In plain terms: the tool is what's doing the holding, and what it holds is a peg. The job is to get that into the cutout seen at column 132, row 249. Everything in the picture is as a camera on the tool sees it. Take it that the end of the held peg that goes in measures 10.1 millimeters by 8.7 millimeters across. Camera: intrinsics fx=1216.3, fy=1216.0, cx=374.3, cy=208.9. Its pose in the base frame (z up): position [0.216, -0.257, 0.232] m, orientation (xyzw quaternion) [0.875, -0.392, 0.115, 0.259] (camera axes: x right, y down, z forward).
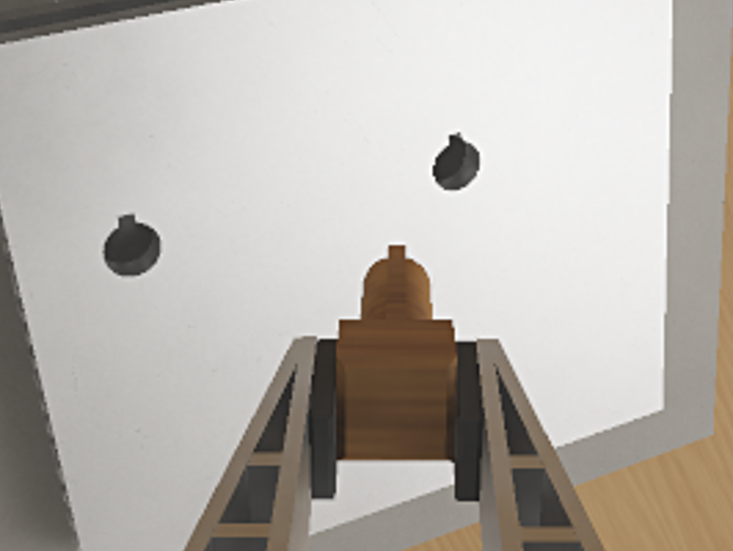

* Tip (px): (396, 286)
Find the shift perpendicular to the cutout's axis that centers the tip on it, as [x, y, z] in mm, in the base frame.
[-23.6, 10.9, 0.0]
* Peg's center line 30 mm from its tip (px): (395, 398)
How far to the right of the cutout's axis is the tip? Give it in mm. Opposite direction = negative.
24.7
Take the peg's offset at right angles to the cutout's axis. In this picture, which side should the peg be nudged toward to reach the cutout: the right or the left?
It should be nudged toward the left.
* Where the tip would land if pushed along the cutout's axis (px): (284, 174)
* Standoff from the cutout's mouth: 41.8 mm
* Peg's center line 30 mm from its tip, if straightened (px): (514, 403)
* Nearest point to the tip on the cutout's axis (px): (213, 383)
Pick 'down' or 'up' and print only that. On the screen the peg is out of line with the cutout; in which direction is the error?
up
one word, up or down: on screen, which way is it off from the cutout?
up
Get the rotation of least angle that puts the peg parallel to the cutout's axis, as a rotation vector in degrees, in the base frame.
[20, 15, 0]
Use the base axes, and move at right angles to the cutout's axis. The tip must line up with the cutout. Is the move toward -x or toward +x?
-x
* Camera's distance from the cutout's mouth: 18.8 cm
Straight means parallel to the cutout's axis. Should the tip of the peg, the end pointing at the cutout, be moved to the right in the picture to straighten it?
No
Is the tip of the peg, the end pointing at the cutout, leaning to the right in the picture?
Yes
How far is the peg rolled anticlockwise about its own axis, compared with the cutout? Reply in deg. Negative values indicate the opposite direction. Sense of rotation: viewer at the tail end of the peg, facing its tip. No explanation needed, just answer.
-6
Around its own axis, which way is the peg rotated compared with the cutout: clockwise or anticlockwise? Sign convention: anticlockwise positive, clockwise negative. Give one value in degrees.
-6
